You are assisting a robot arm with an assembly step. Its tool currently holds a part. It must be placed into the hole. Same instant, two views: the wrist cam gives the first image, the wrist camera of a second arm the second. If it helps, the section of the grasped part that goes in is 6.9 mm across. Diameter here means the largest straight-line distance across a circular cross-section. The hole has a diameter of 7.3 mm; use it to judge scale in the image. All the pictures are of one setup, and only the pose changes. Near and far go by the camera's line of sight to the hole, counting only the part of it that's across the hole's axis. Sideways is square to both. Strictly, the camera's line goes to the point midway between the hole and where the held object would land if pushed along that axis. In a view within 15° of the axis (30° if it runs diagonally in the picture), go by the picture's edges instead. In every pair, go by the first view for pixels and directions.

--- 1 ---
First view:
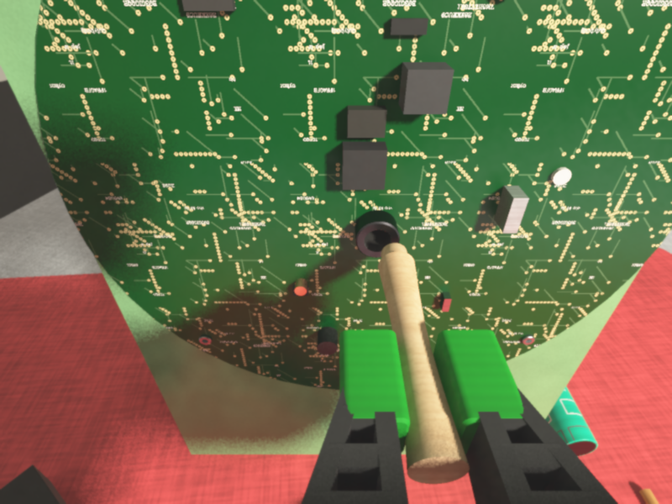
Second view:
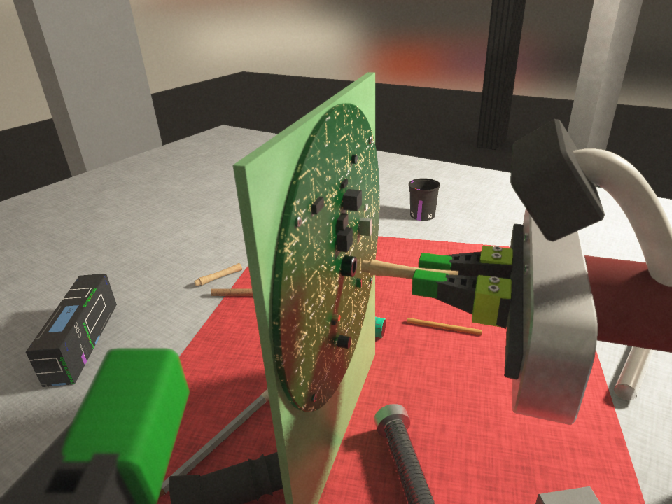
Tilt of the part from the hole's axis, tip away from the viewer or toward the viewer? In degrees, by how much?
0.0 degrees
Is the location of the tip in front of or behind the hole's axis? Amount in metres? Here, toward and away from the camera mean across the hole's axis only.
Behind, 0.0020 m
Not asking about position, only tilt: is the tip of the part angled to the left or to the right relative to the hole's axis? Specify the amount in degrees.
0.0 degrees
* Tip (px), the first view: (393, 252)
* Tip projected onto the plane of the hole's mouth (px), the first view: (392, 244)

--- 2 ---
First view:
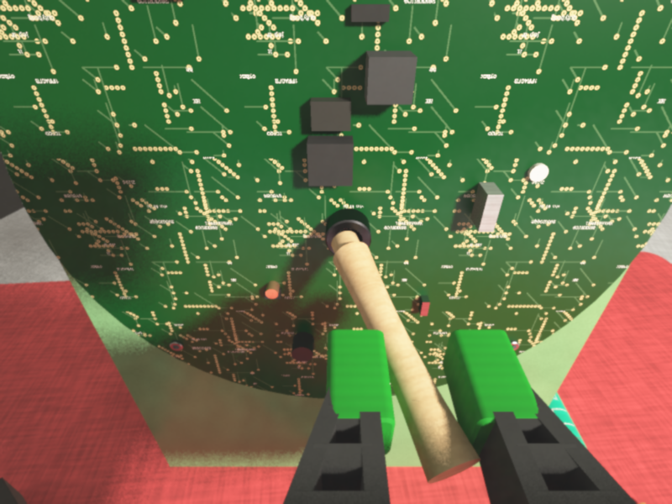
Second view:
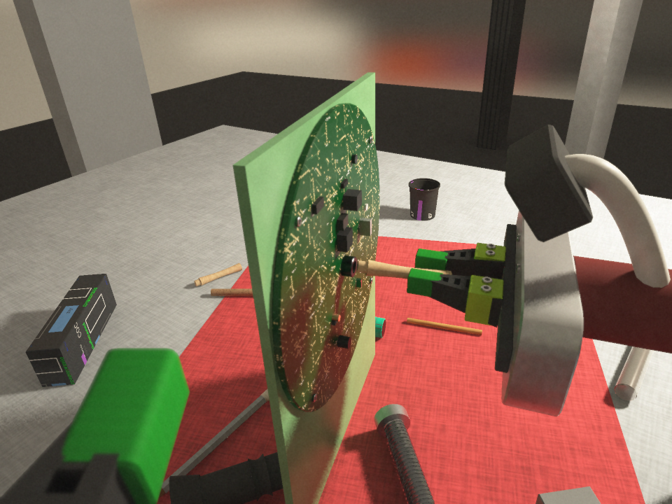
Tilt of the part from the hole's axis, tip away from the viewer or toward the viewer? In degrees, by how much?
Toward, 12.7 degrees
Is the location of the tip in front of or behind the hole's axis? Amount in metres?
In front, 0.0017 m
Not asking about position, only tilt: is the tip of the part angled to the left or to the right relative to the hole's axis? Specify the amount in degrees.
Left, 17.6 degrees
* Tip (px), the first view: (343, 240)
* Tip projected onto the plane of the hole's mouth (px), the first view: (343, 235)

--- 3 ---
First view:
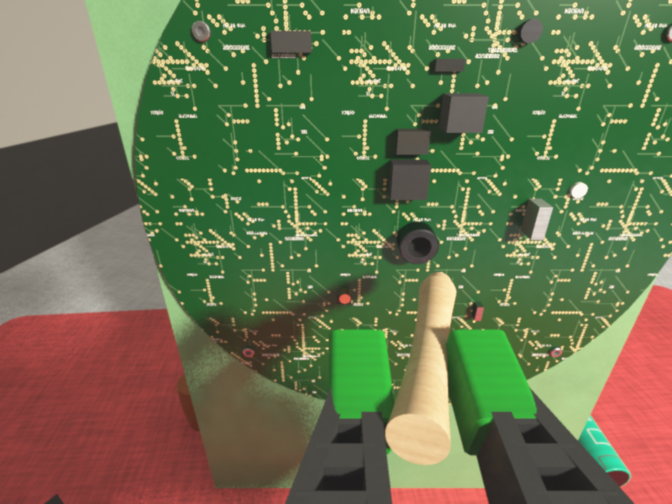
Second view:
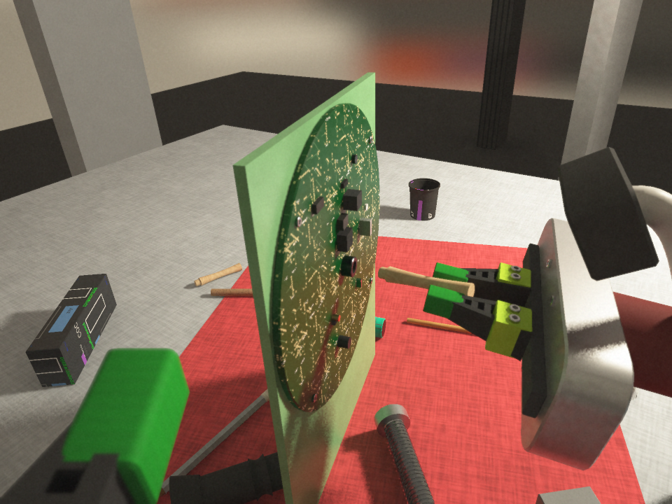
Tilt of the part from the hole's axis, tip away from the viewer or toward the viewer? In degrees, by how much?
Away, 14.4 degrees
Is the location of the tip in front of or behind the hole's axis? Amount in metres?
Behind, 0.0038 m
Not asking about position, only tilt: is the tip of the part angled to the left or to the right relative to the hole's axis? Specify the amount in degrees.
Right, 12.4 degrees
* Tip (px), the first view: (438, 283)
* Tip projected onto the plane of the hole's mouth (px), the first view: (426, 256)

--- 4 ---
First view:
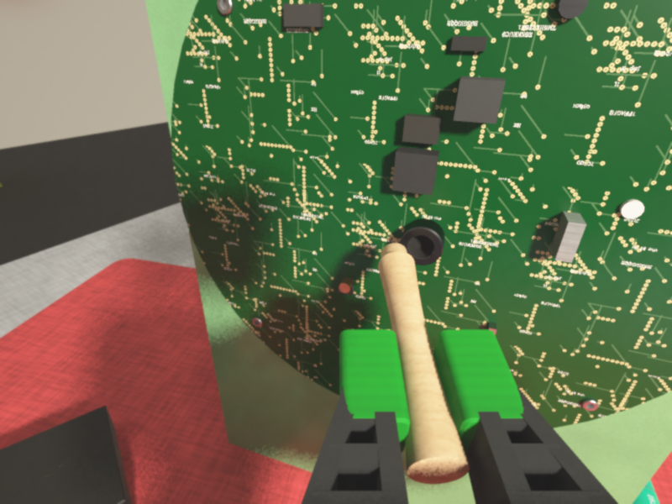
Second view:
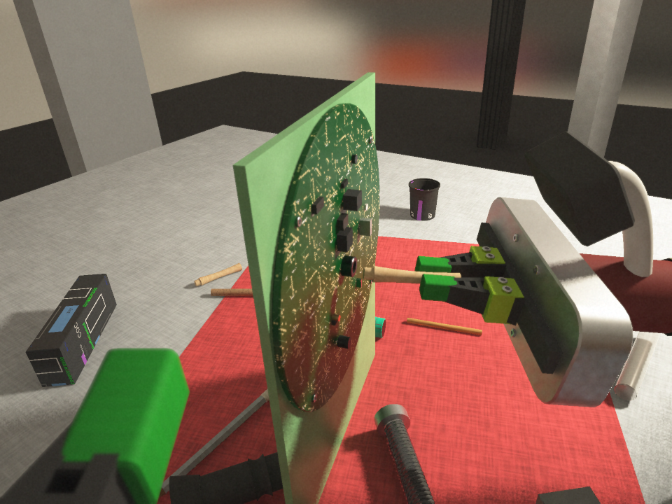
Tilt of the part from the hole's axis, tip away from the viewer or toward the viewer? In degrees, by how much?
Toward, 4.7 degrees
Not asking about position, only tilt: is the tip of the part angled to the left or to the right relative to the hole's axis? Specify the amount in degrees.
Left, 19.6 degrees
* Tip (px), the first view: (393, 252)
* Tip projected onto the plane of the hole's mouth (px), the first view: (398, 240)

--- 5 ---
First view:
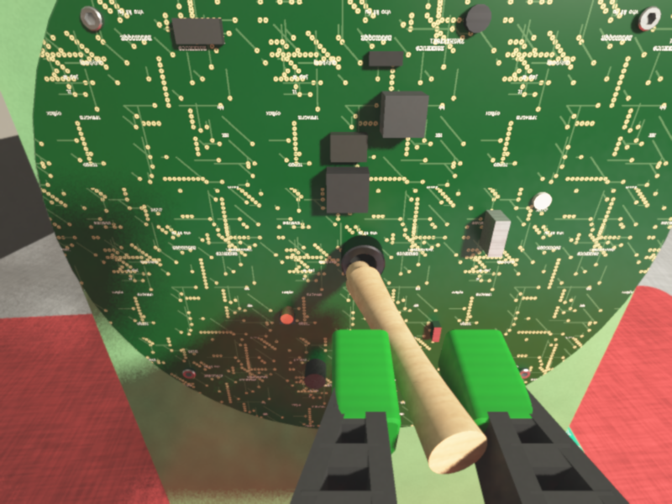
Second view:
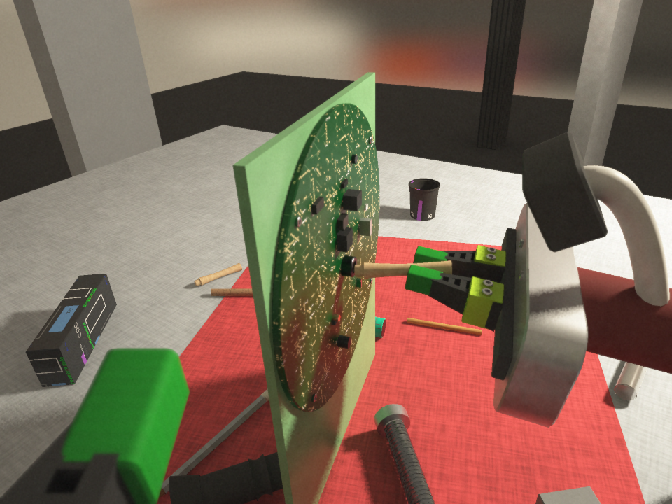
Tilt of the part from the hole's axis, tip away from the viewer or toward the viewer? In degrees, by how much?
Away, 1.4 degrees
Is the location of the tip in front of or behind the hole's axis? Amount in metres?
Behind, 0.0014 m
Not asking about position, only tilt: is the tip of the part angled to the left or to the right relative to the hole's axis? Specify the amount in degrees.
Left, 13.0 degrees
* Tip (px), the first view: (357, 271)
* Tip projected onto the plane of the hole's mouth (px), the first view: (357, 270)

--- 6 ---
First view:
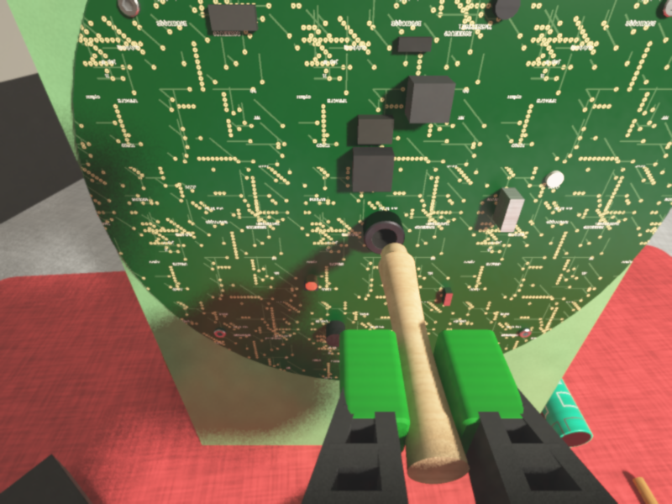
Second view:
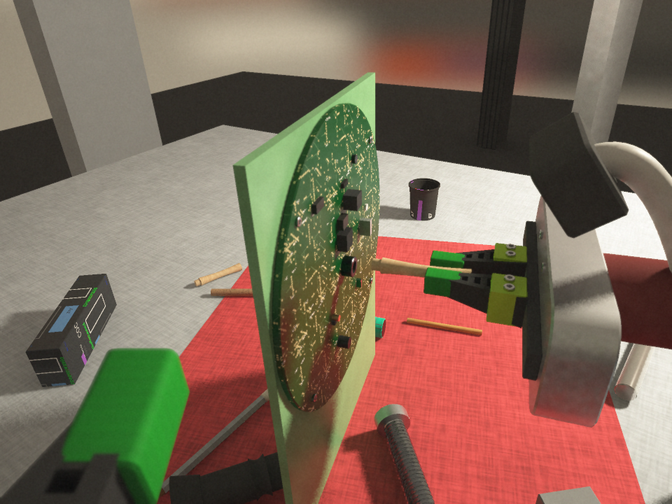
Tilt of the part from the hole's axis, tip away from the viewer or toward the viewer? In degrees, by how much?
0.0 degrees
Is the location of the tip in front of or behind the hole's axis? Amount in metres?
In front, 0.0027 m
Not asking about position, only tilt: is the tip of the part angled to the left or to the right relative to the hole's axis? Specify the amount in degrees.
0.0 degrees
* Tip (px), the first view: (393, 252)
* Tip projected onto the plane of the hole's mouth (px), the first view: (389, 230)
